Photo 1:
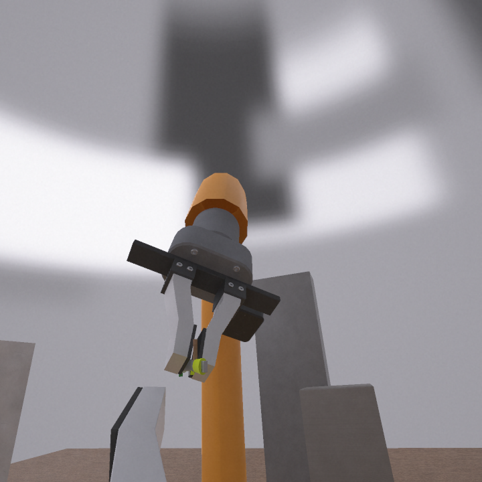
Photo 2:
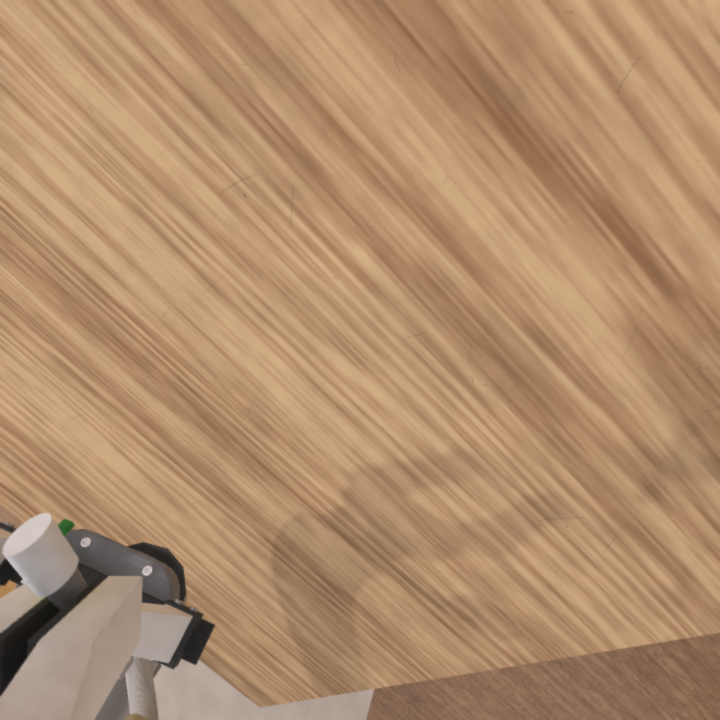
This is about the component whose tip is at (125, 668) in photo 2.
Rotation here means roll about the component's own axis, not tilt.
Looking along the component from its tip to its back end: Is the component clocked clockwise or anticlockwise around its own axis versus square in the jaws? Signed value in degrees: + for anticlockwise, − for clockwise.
+19
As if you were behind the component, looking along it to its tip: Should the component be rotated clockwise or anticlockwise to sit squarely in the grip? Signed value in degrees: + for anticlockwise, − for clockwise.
+19
